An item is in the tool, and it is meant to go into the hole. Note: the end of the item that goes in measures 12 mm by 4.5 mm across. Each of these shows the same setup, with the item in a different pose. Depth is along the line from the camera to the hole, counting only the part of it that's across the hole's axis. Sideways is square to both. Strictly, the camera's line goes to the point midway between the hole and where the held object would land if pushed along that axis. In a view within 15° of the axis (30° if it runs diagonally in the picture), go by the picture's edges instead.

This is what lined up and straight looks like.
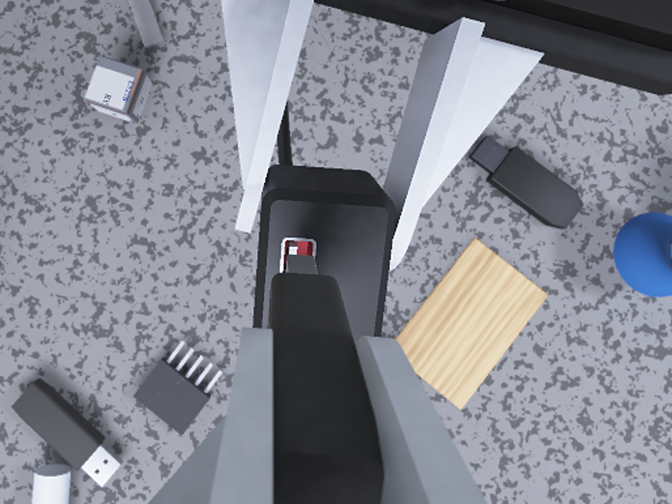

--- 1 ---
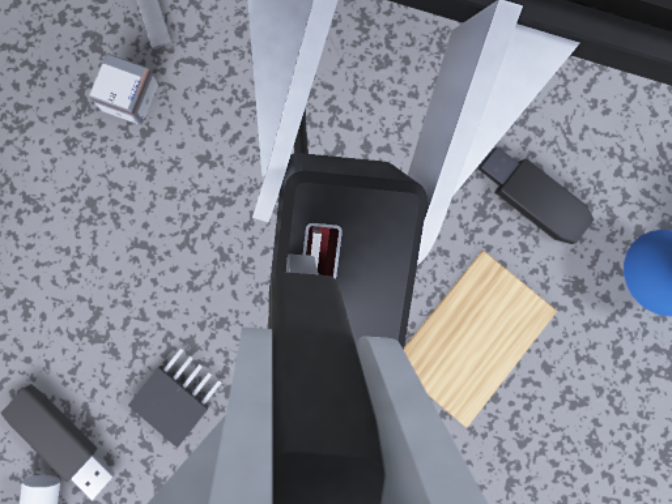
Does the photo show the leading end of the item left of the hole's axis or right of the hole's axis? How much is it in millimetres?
left, 4.4 mm

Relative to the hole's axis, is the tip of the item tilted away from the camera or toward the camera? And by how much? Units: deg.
toward, 1.9°
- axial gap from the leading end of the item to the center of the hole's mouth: 1.2 mm

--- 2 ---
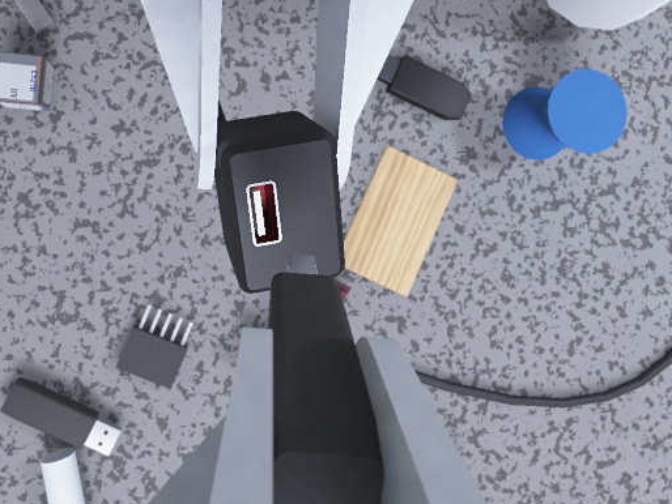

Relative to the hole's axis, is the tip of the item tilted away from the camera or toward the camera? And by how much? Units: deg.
away, 9.7°
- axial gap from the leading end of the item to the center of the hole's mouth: 24.1 mm

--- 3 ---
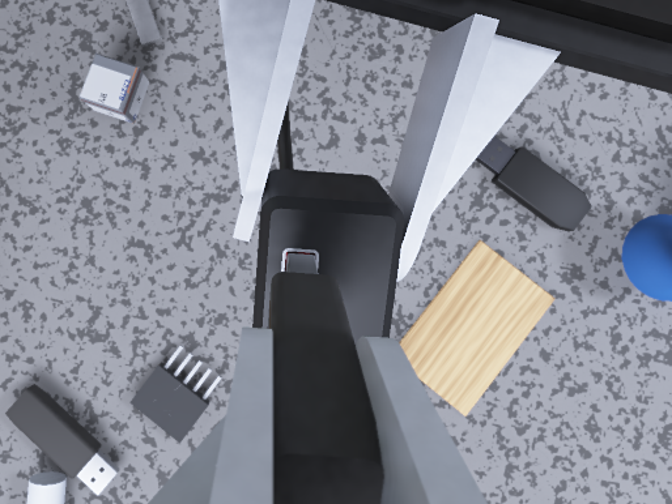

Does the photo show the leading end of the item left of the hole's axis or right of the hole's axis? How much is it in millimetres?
0.0 mm

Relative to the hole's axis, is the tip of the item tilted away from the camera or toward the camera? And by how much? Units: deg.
toward, 0.1°
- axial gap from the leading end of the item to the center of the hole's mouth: 0.2 mm
